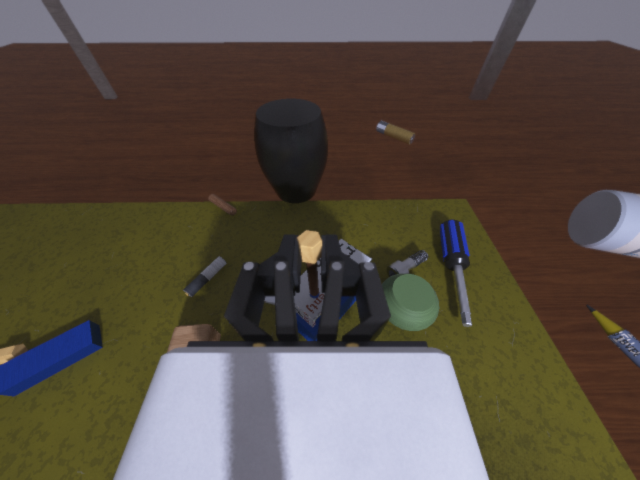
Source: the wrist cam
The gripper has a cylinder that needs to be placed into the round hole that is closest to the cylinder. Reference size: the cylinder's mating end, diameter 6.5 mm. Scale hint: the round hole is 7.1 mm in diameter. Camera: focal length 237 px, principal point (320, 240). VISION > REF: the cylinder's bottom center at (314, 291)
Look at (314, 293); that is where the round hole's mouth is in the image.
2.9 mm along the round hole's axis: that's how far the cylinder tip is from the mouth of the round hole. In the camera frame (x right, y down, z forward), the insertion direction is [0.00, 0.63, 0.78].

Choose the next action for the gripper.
It's lined up and straight, so push it straight in.
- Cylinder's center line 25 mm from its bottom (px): (312, 272)
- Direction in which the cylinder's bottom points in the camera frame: [0.02, 0.65, 0.76]
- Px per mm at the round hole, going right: 1.4
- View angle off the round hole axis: 26.4°
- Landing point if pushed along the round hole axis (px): (314, 293)
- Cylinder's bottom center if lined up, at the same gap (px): (314, 291)
